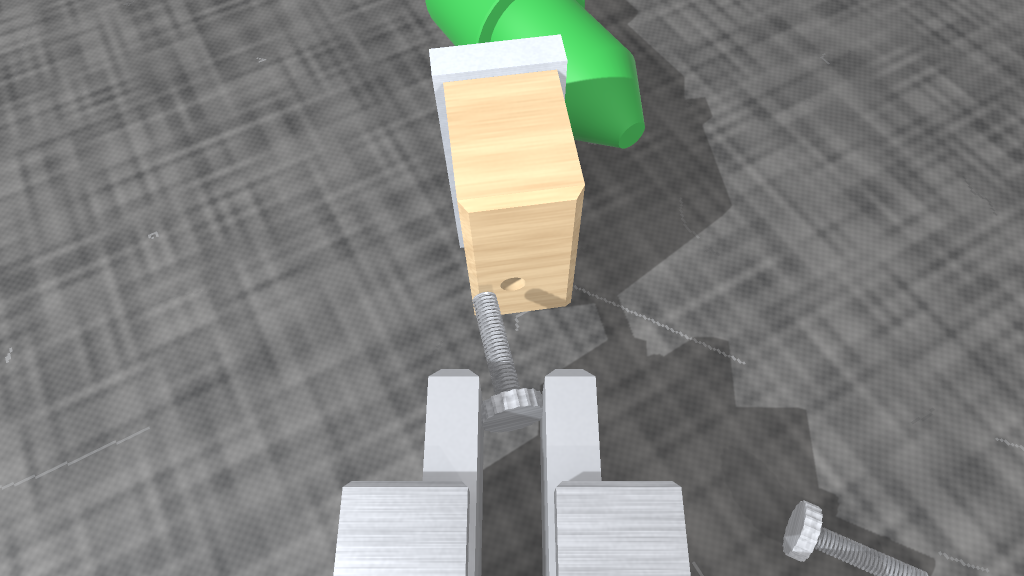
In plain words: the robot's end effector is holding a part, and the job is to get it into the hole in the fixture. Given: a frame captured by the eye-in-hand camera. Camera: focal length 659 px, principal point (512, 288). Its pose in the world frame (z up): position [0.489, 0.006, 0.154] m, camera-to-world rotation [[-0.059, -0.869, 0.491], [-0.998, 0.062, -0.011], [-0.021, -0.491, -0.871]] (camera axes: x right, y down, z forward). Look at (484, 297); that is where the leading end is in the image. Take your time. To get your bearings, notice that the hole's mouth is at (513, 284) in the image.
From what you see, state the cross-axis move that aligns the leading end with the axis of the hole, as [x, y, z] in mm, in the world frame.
[0.5, -6.6, -7.8]

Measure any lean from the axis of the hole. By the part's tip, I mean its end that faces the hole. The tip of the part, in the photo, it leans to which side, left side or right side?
left

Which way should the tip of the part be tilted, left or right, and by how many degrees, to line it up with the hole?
Right, 6 degrees

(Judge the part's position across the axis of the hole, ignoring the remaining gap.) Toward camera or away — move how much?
8 mm away from the camera.

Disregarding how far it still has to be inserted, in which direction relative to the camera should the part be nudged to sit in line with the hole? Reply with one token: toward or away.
away

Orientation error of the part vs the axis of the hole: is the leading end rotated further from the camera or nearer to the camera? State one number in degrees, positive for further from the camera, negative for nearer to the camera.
1

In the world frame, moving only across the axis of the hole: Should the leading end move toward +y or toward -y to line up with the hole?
-y

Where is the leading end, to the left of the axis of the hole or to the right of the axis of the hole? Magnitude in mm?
6 mm left

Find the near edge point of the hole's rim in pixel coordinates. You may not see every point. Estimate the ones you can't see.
(512, 277)

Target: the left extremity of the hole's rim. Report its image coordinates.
(500, 286)

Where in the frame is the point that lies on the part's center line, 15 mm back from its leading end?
(500, 364)

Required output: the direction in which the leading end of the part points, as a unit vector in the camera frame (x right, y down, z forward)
[-0.23, -0.83, 0.50]

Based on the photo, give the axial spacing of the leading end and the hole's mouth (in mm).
7

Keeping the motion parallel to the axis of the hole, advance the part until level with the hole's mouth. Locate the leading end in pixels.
(480, 269)
